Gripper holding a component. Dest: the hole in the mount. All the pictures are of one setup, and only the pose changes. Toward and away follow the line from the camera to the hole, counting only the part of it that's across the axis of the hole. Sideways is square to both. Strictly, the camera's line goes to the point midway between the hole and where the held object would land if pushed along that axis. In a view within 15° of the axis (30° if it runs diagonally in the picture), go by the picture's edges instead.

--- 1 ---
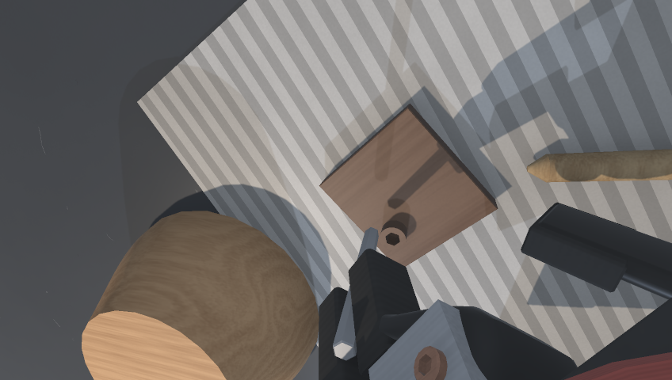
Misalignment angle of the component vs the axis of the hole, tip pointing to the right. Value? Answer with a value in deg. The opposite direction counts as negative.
-3
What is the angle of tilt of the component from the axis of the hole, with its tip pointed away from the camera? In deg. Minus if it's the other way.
6
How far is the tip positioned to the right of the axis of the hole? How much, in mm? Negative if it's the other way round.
-8.0
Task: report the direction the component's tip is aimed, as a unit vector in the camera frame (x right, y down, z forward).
[0.19, -0.30, 0.93]

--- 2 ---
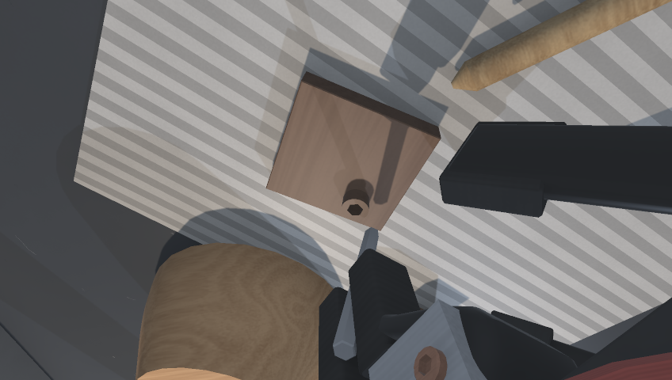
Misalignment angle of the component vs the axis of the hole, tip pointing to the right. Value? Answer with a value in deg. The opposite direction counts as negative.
5
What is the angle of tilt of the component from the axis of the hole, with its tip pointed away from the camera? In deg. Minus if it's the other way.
18
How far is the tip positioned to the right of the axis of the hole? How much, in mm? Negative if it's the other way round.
7.0
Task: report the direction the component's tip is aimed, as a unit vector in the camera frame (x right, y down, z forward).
[0.19, -0.30, 0.93]

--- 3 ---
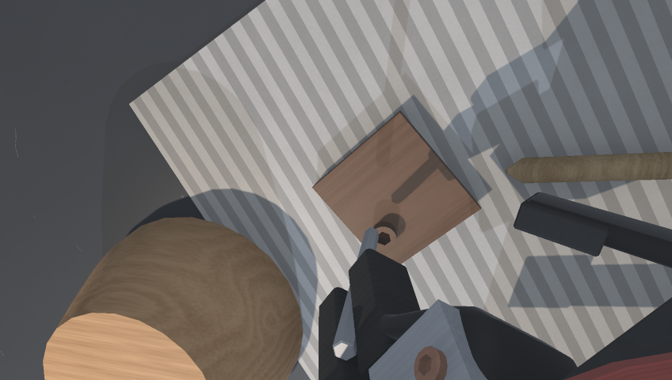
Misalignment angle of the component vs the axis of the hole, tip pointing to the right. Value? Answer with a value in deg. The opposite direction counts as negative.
0
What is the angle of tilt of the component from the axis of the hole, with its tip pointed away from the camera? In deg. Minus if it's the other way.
-2
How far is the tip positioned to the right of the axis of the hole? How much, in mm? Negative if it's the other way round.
-4.7
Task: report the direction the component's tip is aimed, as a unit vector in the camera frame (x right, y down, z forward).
[0.19, -0.30, 0.93]

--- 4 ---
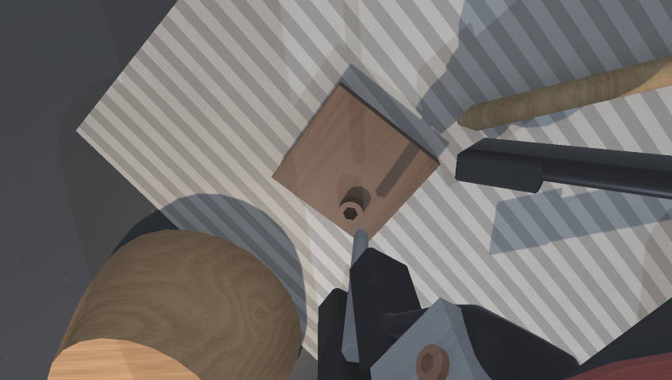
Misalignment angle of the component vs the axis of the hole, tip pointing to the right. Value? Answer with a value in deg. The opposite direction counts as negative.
-2
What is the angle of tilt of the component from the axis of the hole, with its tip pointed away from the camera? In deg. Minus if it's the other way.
3
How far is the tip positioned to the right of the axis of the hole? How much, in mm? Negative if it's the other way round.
5.5
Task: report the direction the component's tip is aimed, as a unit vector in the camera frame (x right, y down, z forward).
[0.09, -0.30, 0.95]

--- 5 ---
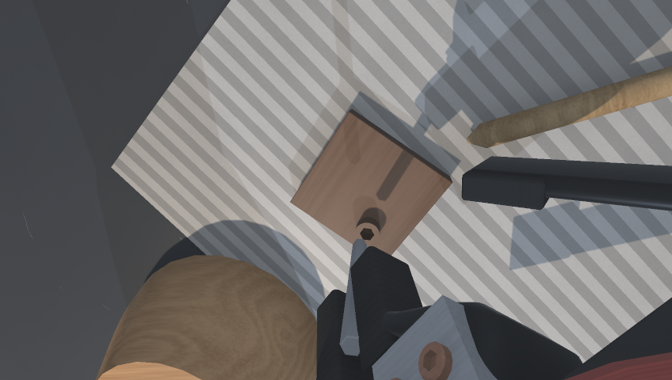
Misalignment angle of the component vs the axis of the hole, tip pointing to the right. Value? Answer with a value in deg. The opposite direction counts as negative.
-3
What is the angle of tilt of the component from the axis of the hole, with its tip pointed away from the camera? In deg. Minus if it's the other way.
7
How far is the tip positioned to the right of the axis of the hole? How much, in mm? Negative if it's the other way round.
-1.8
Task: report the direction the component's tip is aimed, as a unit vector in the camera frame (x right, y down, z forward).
[0.09, -0.21, 0.97]

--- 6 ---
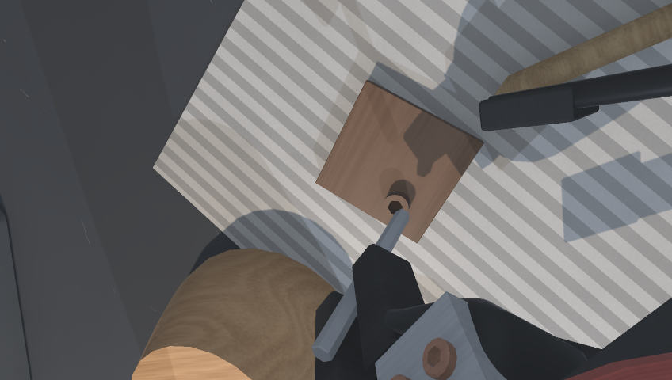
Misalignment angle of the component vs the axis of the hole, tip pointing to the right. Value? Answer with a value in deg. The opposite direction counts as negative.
4
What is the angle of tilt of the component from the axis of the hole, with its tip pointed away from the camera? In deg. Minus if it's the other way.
-17
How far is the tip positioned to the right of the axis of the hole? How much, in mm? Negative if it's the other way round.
3.6
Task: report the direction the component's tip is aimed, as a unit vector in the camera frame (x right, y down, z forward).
[0.44, -0.46, 0.77]

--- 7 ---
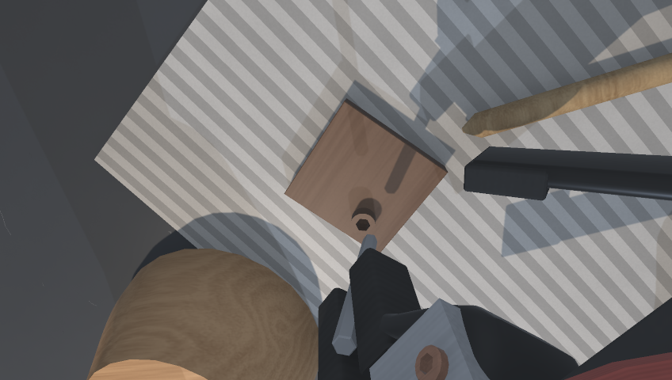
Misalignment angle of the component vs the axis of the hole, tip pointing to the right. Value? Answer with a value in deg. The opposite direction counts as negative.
4
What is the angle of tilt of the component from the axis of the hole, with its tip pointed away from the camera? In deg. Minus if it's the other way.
6
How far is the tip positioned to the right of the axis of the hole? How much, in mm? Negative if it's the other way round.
3.4
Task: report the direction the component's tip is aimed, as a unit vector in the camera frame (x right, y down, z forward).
[0.18, -0.24, 0.95]

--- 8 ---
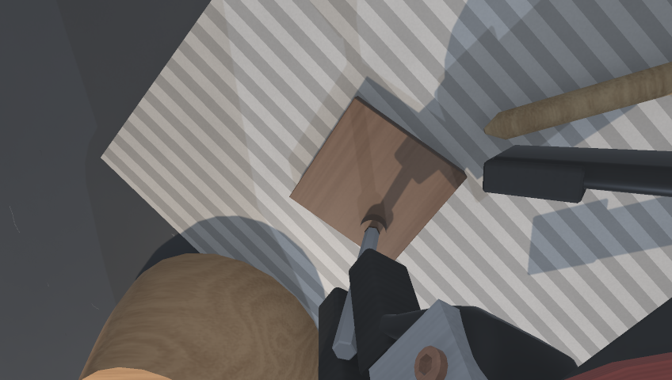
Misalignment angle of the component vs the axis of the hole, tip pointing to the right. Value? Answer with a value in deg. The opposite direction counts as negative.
0
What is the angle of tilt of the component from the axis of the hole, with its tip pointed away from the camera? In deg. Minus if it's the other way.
0
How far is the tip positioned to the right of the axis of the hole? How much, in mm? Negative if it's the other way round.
0.0
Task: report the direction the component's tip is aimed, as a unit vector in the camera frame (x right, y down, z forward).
[0.19, -0.30, 0.93]
